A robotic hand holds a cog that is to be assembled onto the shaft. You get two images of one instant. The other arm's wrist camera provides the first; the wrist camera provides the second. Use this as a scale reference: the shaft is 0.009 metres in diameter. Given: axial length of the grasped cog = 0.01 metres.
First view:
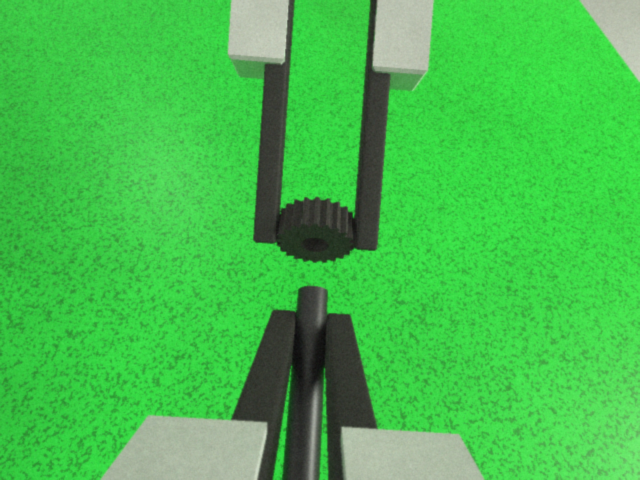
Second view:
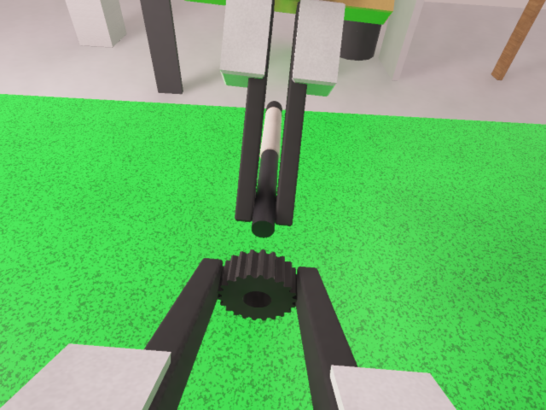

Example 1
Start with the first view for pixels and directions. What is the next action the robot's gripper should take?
Swing the cog's tail end 2° toward the camera, pivoting on its leading end. Move the cog 4.6 mm toward the camera. Then slide it straight on.
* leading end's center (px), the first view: [315, 245]
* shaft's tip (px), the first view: [313, 291]
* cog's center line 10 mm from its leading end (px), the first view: [316, 219]
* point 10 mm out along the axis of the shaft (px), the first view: [315, 260]
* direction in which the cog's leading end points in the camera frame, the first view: [-0.05, 0.86, -0.51]
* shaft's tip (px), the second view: [262, 229]
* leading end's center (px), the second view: [259, 274]
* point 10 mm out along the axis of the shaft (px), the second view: [261, 248]
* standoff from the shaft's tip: 17.9 mm
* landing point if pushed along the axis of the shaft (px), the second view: [262, 238]
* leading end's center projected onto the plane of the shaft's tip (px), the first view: [311, 296]
